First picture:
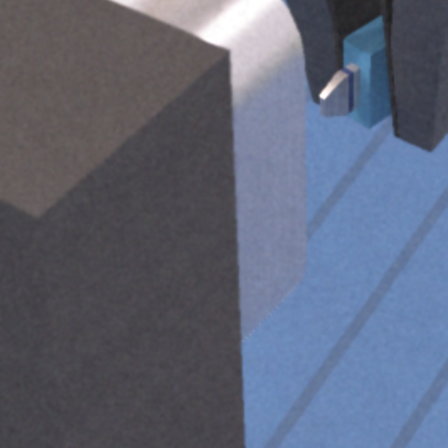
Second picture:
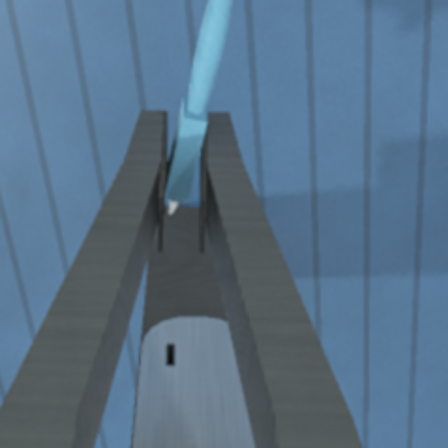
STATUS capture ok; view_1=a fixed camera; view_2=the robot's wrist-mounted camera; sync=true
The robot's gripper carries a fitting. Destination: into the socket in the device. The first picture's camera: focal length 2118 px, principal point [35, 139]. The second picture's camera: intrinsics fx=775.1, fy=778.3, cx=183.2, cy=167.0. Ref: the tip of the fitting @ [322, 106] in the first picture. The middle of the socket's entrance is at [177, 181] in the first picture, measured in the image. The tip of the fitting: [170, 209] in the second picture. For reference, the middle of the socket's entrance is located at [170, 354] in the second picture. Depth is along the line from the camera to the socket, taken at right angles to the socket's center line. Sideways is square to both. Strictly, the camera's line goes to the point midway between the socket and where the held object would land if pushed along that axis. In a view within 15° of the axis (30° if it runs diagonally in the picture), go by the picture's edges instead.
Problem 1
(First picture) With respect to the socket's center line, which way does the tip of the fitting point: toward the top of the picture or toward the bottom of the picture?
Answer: Up

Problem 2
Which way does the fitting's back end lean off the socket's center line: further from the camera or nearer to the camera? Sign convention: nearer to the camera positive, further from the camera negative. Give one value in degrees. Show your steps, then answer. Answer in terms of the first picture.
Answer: Tip at [322, 106]
10 mm back along its center line: [382, 67]
If it were straight, that would be at [369, 62]
The difference has a component of 6.0 px nearer to the camera
At about 5.59 px/mm, that's 6.0 / 5.59 = 1.1 mm
Its back end leans asin(1.1 / 10) = 6° that way, so its tip points further from the camera
Answer: 6

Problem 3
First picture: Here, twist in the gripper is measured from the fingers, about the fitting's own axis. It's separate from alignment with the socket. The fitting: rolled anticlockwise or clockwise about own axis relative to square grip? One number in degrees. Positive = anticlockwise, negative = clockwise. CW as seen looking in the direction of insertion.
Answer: 0

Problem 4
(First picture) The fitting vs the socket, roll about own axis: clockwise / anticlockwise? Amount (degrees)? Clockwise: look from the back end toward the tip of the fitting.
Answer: 0°

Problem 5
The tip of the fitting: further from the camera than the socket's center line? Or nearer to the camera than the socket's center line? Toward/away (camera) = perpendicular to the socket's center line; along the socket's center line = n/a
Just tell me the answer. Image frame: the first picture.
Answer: Further

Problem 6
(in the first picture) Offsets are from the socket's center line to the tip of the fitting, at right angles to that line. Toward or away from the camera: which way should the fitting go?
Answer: Toward the camera
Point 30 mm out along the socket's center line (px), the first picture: [336, 37]
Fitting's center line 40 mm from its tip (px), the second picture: [217, 14]
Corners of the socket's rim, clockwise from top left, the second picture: [166, 343], [175, 344], [174, 365], [165, 365]
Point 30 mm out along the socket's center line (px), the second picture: [173, 228]
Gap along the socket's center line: 28.2 mm
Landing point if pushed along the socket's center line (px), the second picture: [168, 324]
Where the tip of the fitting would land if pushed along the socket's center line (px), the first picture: [175, 243]

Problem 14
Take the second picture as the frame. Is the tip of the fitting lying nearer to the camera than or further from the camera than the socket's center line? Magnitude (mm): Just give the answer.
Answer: Further, 9.4 mm

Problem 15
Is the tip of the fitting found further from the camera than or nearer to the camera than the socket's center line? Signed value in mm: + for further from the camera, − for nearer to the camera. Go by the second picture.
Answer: 9.4
